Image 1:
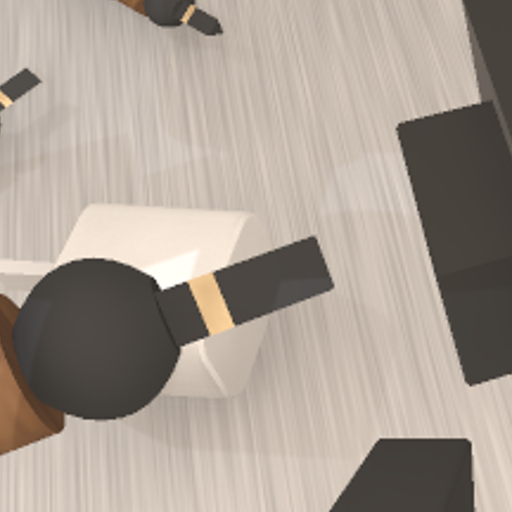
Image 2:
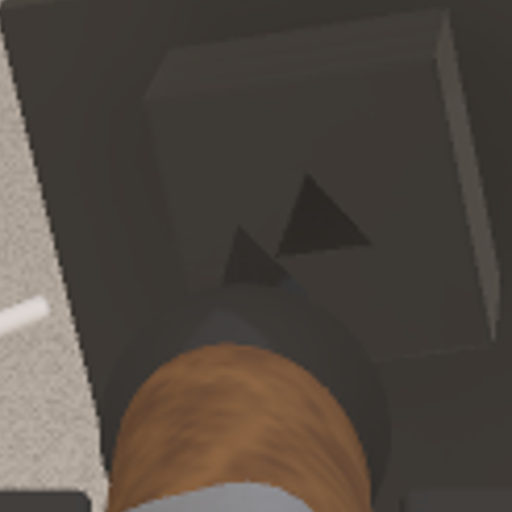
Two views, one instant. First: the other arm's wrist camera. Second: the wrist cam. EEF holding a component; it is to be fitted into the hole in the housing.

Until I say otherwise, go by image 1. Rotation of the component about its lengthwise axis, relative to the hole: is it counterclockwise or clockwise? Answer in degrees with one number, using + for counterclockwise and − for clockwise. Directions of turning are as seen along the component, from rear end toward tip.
3
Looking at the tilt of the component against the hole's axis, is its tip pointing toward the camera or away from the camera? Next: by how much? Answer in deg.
6 degrees away
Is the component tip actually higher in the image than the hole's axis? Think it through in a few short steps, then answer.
Tip at (323, 256), hole at (431, 258)
Gap along the axis ≈ 10.9 mm
Pushed straight in, it lands at (423, 229)
Its miss has a component of 29.8 px up in the image
Scale that way ≈ 9.13 px/mm
Offset = 29.8 / 9.13 = 3.3 mm
Answer: Yes
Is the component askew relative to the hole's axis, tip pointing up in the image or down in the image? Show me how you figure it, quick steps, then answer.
Tip at (323, 256)
30 mm back along its center line: (23, 366)
If it were straight, that would be at (24, 338)
The difference has a component of 27.5 px down in the image
At about 9.98 px/mm, that's 27.5 / 9.98 = 2.8 mm
Its rear end leans asin(2.8 / 30) = 5° that way, so its tip points up in the image
Answer: Up
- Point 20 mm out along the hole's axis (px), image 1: (243, 310)
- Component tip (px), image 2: (252, 275)
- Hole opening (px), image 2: (318, 226)
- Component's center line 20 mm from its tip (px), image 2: (246, 409)
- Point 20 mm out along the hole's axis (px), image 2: (280, 358)
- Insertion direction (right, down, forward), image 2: [0.13, -0.28, 0.95]
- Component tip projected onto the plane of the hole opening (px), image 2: (275, 208)
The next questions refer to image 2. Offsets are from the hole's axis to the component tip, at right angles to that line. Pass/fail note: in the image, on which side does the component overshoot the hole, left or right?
Left
